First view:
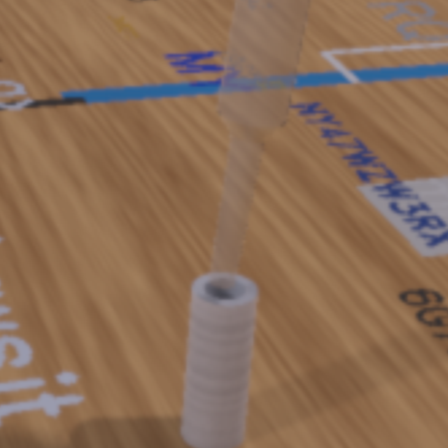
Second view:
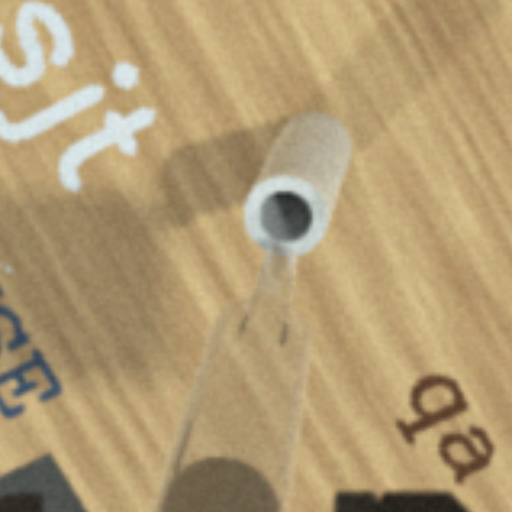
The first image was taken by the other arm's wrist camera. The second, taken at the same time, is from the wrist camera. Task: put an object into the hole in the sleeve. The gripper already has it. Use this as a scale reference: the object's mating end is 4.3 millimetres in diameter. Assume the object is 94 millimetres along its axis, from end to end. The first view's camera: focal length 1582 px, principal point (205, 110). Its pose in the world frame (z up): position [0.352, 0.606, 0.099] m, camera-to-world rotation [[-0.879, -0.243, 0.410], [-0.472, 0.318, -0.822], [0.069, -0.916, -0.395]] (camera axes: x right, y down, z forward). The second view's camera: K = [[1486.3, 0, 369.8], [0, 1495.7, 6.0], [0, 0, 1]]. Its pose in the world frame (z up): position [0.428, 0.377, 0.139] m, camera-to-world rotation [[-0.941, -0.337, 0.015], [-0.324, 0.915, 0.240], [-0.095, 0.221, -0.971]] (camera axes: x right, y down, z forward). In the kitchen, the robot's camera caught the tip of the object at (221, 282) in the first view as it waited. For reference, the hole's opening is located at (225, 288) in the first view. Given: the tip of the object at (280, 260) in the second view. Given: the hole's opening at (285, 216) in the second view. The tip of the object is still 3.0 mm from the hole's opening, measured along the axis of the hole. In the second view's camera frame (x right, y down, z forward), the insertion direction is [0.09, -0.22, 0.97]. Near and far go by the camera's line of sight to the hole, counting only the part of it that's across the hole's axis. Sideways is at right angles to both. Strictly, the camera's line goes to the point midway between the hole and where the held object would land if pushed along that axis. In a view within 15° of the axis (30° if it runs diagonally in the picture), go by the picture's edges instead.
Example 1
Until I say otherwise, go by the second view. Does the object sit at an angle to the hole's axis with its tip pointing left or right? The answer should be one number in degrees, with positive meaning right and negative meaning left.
-2.6
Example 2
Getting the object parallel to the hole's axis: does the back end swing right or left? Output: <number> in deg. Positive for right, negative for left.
-2.6
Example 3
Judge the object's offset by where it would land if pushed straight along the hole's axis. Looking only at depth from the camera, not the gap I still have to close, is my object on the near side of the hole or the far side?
It's on the far side.
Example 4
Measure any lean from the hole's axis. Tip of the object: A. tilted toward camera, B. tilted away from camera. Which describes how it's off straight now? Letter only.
B
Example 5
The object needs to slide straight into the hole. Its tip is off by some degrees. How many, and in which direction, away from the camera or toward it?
5.9 degrees, away from the camera.
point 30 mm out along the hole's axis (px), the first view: (242, 82)
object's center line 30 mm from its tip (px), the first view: (260, 67)
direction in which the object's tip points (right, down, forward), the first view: [-0.16, 0.93, 0.33]
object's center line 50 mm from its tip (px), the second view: (227, 482)
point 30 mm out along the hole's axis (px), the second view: (233, 342)
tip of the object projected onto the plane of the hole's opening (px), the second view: (284, 249)
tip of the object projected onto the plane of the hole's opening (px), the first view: (219, 302)
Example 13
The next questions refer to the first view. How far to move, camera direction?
3.6 mm away from the camera.
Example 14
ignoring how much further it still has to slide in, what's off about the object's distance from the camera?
it's too close
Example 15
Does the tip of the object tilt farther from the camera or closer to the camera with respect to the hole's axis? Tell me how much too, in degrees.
closer, 4.0°
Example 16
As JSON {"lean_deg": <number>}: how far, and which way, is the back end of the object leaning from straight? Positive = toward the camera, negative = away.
{"lean_deg": -4.0}
